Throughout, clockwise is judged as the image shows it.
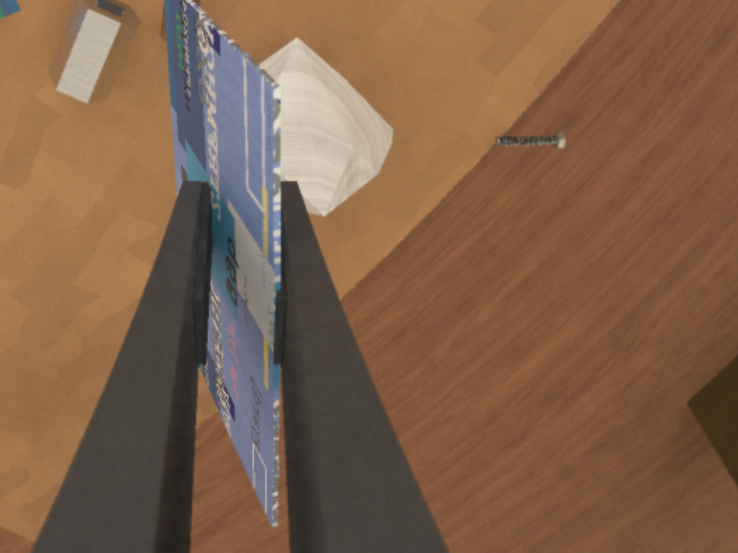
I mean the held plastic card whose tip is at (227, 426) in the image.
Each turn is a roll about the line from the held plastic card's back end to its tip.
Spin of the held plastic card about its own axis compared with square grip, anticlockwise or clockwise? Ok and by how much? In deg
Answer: Anticlockwise, 19°
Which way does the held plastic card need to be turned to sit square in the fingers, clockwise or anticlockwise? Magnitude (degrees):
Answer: Clockwise, 19°
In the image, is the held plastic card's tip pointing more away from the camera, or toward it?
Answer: Away
